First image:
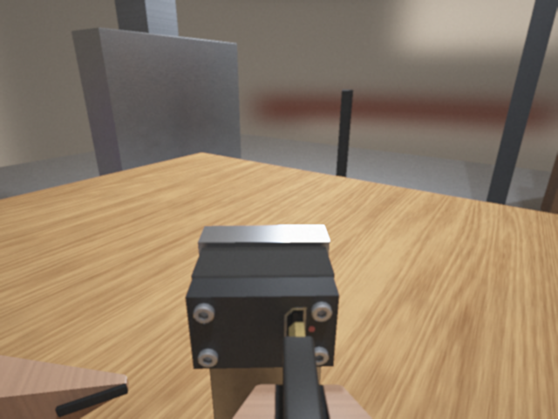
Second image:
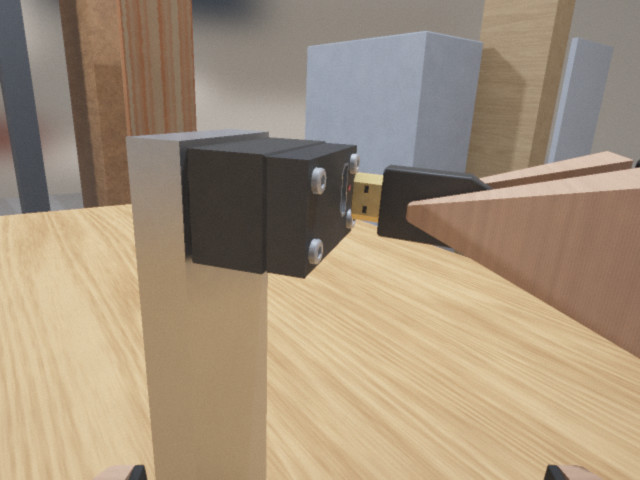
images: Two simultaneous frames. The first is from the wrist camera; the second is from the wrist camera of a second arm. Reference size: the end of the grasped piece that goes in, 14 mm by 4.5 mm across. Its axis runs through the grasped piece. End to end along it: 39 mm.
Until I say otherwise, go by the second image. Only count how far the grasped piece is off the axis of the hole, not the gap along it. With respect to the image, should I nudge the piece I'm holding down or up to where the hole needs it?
up
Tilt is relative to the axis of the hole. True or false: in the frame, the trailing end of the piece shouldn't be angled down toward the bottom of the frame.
True
